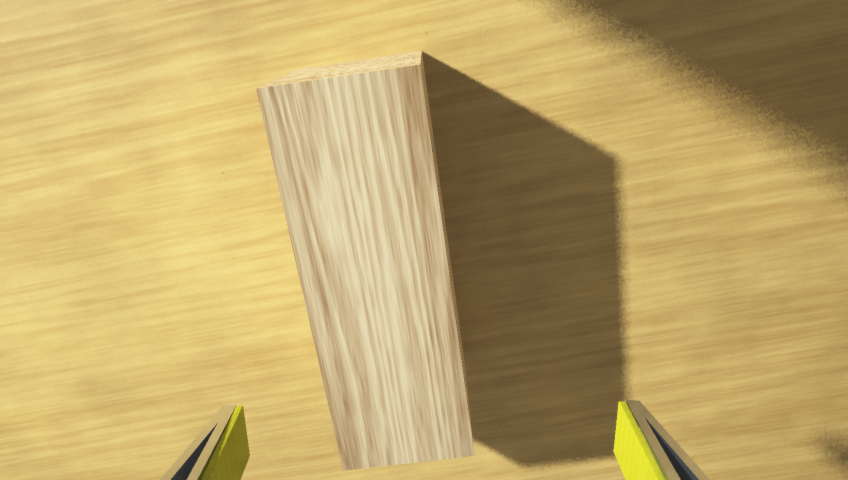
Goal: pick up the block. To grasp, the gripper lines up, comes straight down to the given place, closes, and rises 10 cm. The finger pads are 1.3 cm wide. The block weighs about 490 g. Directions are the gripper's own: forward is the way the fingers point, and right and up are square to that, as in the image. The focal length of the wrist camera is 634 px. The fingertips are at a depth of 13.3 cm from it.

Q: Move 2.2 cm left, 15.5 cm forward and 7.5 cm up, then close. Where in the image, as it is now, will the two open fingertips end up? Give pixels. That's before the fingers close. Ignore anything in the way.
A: [275, 31] and [468, 28]

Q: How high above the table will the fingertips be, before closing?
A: 4.7 cm

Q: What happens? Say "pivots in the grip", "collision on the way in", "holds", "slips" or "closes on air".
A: closes on air

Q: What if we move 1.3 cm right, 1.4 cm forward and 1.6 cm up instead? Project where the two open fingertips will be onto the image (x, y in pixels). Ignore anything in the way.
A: [314, 331] and [664, 326]
